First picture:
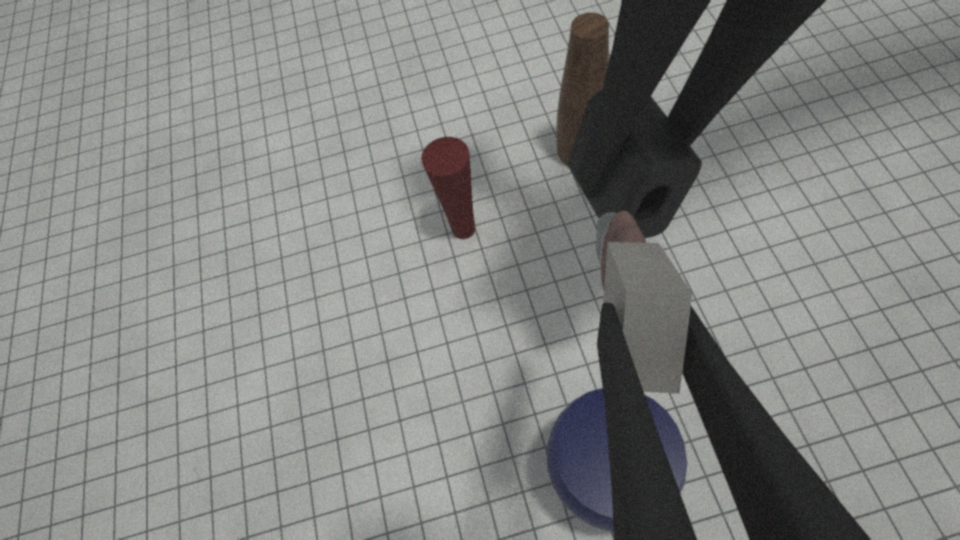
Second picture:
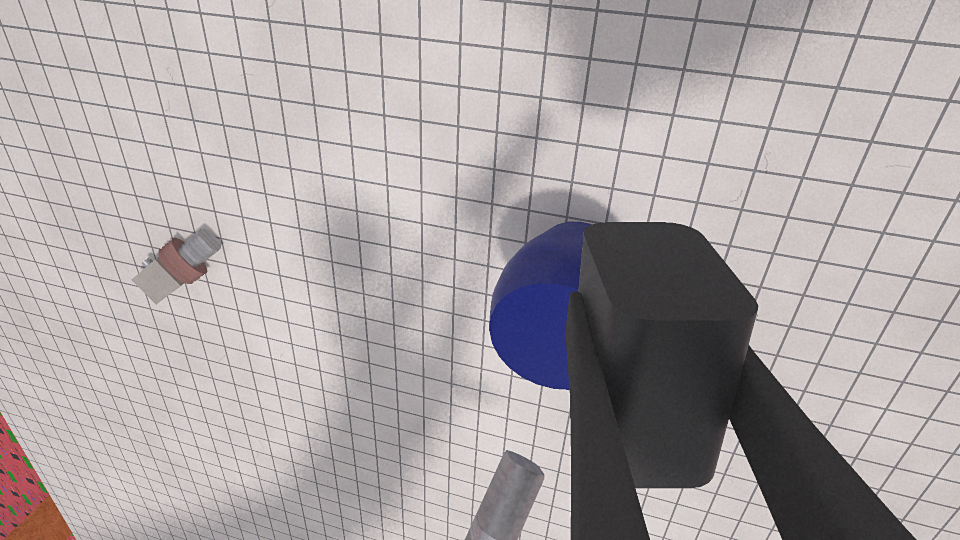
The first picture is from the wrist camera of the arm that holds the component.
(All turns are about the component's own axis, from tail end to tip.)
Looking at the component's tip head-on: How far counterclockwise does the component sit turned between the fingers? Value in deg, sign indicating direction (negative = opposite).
0
